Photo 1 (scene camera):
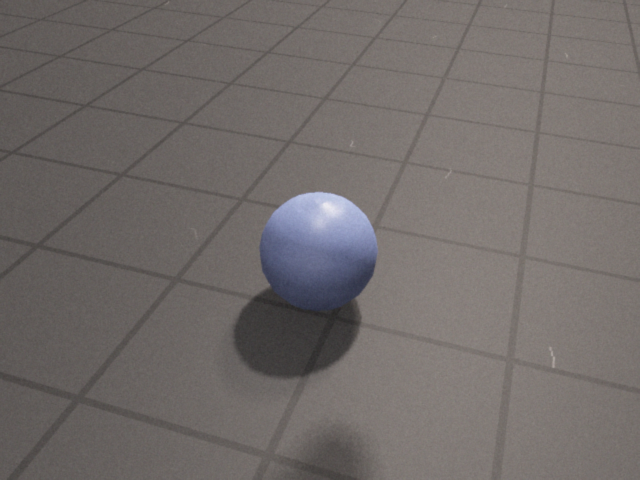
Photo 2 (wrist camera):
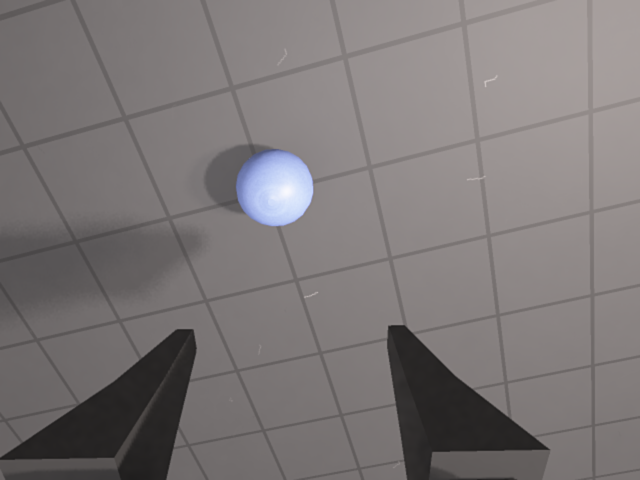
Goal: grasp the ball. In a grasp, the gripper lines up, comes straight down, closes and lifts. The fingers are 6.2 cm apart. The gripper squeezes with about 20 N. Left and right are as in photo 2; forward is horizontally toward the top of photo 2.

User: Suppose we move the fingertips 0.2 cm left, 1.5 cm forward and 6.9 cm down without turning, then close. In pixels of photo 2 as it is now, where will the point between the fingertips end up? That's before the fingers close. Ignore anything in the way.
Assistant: [293, 209]

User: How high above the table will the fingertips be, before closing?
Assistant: 4.2 cm

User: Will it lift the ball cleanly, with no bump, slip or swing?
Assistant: No.

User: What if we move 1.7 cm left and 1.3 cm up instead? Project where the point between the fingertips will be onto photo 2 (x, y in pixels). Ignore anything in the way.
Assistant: [230, 365]

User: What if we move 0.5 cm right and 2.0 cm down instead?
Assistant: [307, 301]

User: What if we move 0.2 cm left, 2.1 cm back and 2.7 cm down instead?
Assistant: [292, 336]

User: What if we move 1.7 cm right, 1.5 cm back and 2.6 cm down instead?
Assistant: [340, 325]

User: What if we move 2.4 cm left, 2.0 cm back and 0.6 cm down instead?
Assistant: [226, 372]

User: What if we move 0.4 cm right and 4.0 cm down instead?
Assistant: [307, 273]

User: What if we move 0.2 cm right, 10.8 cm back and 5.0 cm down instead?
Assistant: [305, 444]

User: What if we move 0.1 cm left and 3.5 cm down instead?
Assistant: [293, 279]
